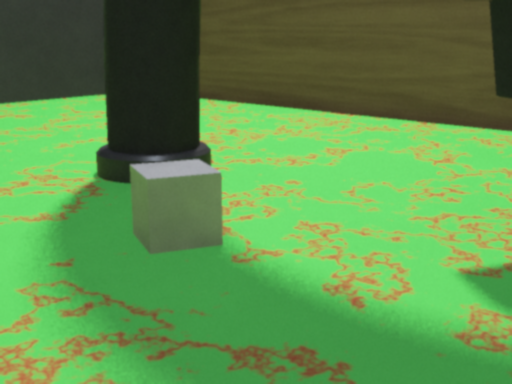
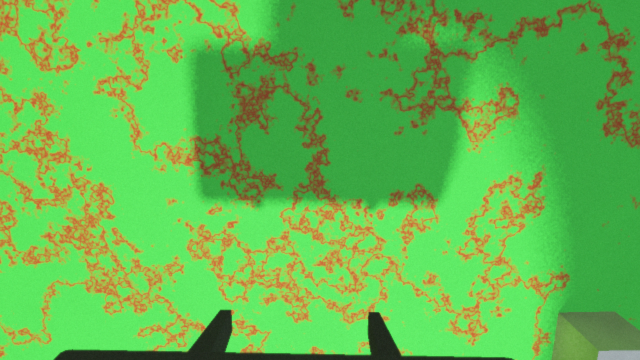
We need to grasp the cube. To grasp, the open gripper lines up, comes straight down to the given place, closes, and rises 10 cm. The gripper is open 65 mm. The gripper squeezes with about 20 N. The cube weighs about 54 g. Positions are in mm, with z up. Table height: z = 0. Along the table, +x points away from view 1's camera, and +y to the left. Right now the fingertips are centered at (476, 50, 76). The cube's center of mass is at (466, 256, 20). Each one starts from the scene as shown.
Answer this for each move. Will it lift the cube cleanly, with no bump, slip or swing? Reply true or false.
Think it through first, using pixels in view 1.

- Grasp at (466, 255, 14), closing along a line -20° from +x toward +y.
Open fingertips: (148, 231) and (202, 200)
Their height above the table: 14 mm
Way in: clear.
The fingers overlap it by 25 mm from their tips.
Width at the pads: 55 mm
Once gripped, the pads press on it head-on.
Weight: about 54 g
Center of mass: (175, 204), 2 mm horizontally from the middle of where it's gripped
The pads can hold that.
Answer: true

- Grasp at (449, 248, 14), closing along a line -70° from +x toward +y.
Open fingertips: (123, 230) and (246, 217)
Their height above the table: 14 mm
Way in: clear.
The fingers overlap it by 25 mm from their tips.
Width at the pads: 39 mm
Once gripped, the pads press on it head-on.
Weight: about 54 g
Center of mass: (175, 204), 19 mm horizontally from the middle of where it's gripped
The pads can hold that.
Answer: true
